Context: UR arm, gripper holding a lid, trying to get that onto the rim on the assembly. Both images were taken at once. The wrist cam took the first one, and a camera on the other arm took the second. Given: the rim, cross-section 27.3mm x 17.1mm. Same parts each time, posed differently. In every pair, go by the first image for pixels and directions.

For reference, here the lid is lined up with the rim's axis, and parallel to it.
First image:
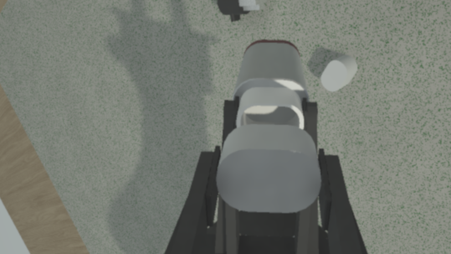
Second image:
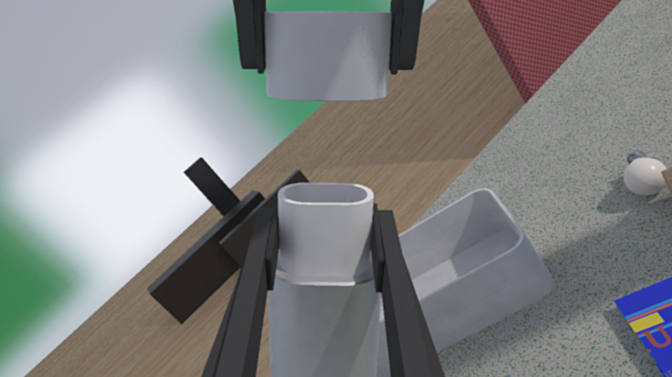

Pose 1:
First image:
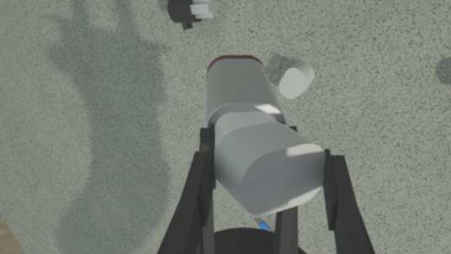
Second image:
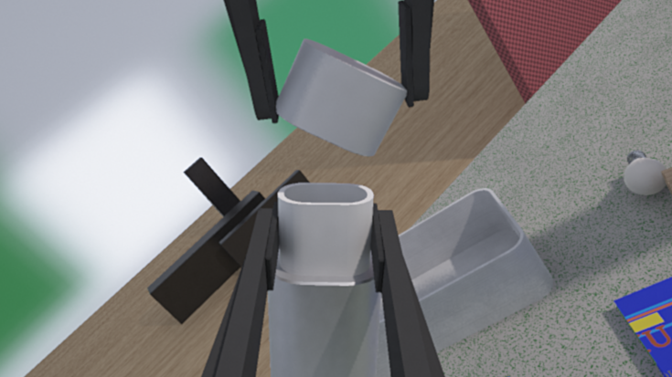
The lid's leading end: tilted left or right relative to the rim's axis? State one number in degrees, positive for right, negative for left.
-24
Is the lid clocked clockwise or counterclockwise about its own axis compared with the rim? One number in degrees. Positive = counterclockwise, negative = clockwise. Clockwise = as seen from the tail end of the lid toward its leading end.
0
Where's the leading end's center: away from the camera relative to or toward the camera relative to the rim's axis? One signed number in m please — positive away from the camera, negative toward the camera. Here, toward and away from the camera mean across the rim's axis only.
-0.0073
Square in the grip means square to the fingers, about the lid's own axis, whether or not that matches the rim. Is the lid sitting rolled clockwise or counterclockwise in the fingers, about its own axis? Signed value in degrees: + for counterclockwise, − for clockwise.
0
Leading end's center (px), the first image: (253, 153)
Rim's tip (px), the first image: (250, 152)
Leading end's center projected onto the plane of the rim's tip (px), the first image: (249, 135)

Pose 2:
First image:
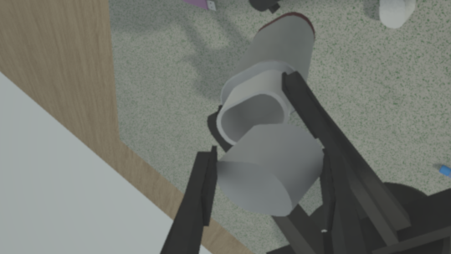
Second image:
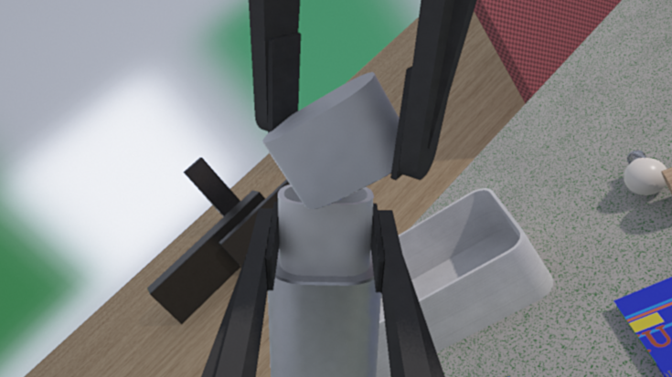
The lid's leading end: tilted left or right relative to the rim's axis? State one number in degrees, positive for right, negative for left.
22
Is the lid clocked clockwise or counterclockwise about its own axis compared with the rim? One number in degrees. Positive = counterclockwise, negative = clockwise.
-7
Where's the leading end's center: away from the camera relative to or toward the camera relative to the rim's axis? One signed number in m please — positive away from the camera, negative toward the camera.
0.0024
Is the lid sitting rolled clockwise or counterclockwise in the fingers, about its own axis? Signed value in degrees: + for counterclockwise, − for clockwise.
32
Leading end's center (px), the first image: (285, 149)
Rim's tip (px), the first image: (252, 119)
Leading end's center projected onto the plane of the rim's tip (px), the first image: (288, 137)

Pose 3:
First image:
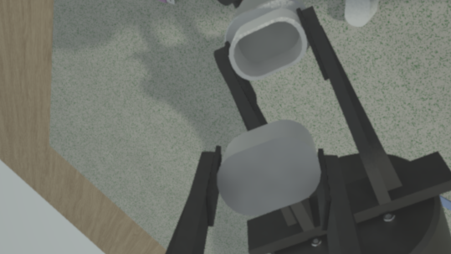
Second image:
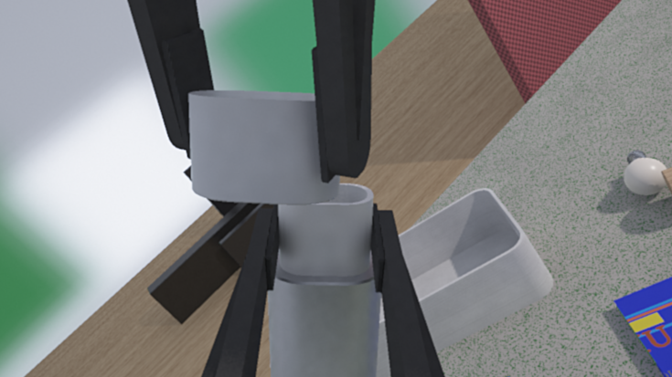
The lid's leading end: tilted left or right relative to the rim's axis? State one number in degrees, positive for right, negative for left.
1
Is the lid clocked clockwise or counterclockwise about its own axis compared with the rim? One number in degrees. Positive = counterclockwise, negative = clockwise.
-2
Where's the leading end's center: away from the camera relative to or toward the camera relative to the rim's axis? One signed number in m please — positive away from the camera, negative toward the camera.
0.0340
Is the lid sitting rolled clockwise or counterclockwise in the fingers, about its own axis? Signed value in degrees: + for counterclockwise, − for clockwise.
23
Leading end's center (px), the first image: (269, 155)
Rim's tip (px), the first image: (267, 49)
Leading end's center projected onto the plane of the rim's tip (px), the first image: (270, 140)

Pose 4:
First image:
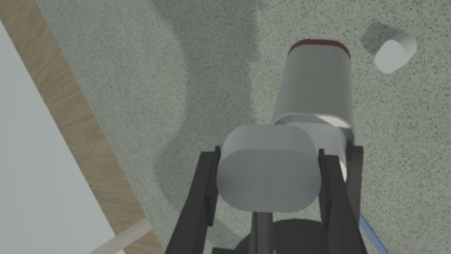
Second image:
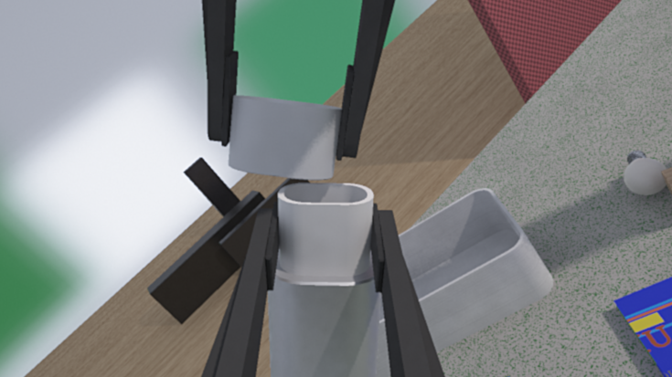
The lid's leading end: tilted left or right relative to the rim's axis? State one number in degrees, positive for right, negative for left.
-6
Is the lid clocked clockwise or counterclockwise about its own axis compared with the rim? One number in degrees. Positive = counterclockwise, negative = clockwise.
0
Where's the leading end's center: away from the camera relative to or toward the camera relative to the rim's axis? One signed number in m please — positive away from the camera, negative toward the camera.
-0.0084
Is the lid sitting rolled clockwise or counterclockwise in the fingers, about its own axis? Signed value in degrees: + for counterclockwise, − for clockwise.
0
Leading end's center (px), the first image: (269, 153)
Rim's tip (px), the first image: (307, 173)
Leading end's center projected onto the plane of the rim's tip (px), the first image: (270, 147)

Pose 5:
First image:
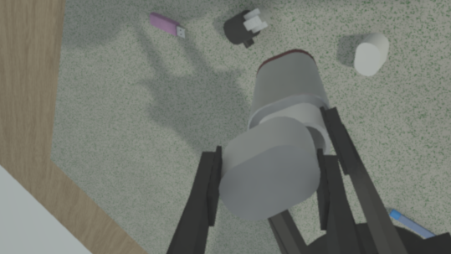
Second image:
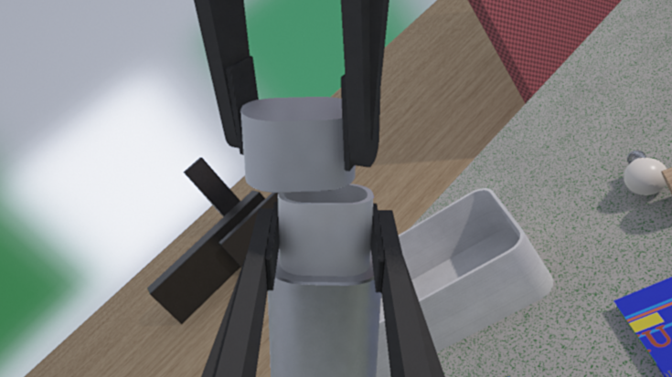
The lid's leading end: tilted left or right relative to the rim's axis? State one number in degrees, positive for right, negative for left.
-2
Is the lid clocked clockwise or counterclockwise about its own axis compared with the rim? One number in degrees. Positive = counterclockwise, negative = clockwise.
8
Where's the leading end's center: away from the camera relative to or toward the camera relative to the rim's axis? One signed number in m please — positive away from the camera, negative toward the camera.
-0.0012
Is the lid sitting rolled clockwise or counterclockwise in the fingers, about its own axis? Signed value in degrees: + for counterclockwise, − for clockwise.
31
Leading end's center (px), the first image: (267, 152)
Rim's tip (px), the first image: (292, 150)
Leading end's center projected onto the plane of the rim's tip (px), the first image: (268, 147)
